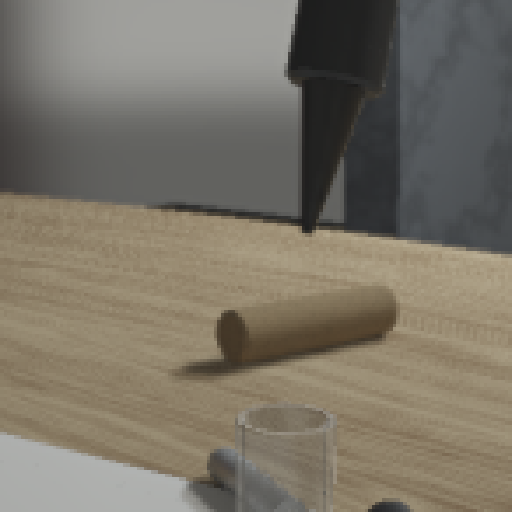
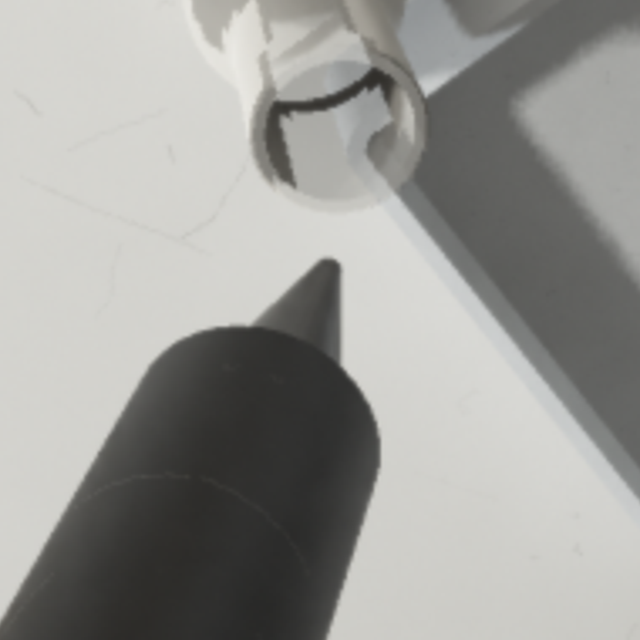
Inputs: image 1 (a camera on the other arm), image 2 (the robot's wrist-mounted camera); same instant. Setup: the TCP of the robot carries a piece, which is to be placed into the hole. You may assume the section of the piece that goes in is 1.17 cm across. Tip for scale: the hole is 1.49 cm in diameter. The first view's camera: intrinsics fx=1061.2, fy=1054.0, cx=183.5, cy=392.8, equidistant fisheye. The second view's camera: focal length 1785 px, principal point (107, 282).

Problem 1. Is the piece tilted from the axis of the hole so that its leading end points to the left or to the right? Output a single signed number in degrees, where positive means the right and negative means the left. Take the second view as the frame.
+16
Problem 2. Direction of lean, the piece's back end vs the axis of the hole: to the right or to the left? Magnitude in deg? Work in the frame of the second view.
left, 16 degrees
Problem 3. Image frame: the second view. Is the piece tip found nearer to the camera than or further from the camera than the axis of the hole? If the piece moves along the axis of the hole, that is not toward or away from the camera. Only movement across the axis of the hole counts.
nearer
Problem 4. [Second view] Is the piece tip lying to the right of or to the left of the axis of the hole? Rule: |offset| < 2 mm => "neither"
left
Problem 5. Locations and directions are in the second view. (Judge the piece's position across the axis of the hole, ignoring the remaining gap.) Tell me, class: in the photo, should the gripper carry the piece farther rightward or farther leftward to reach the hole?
It should carry it farther rightward.
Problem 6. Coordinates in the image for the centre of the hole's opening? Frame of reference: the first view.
(285, 418)
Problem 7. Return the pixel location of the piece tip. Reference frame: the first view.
(306, 234)
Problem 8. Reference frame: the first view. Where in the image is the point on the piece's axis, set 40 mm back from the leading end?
(345, 17)
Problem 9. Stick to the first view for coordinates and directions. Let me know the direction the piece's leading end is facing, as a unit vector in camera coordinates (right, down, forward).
[-0.18, 0.98, 0.10]
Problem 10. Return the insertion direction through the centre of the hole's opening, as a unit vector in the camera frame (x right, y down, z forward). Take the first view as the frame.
[0.02, 0.95, 0.31]
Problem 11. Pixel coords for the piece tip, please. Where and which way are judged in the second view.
(328, 269)
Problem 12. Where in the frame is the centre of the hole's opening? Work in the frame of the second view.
(339, 132)
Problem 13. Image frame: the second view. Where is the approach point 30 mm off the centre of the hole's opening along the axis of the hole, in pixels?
(380, 258)
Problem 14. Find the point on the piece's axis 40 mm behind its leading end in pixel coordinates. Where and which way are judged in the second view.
(209, 538)
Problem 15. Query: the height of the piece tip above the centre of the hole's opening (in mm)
32.9 mm
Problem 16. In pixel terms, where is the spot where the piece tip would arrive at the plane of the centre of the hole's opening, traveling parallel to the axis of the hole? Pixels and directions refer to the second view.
(292, 128)
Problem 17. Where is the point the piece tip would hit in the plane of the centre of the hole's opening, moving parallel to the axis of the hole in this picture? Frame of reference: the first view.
(304, 412)
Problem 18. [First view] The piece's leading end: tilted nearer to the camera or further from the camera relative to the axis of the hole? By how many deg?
nearer, 13 degrees
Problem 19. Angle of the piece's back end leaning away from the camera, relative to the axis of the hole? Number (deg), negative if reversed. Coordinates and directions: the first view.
+13
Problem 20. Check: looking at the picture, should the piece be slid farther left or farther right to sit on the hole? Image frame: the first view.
Farther left
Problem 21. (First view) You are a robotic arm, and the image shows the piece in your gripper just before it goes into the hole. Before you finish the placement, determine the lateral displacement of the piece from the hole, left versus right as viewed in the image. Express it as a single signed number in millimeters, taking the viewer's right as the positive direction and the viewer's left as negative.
+3.4 mm
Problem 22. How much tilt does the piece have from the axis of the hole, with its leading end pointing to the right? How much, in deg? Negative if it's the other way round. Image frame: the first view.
-11
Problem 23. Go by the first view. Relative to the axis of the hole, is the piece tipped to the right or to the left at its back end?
right
